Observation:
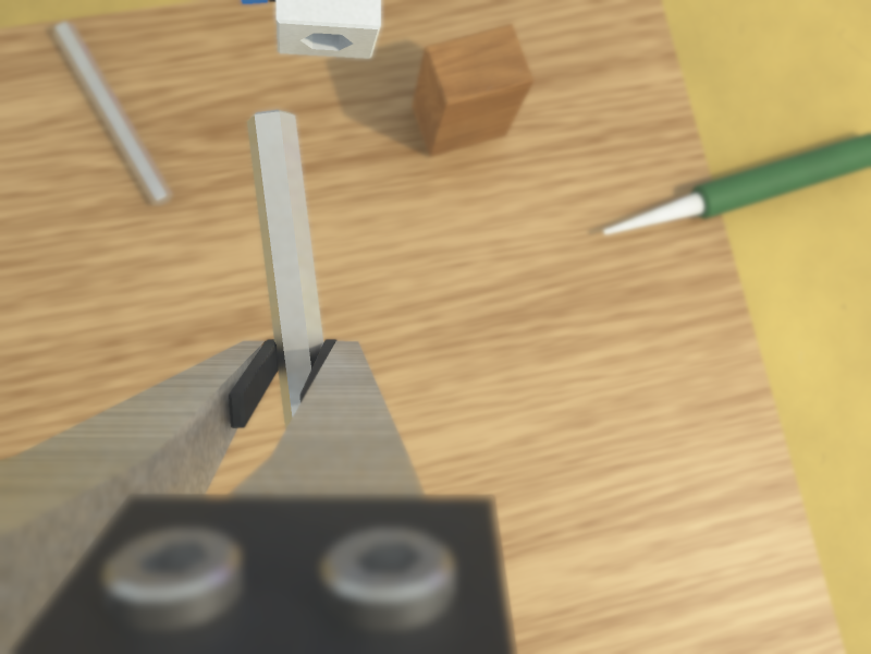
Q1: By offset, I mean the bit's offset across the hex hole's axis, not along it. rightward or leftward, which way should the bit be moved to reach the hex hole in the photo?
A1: rightward
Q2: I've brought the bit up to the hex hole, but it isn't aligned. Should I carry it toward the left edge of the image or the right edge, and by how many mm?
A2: The right edge, 8.1 mm
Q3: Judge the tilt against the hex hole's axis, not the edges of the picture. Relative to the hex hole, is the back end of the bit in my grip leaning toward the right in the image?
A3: Yes
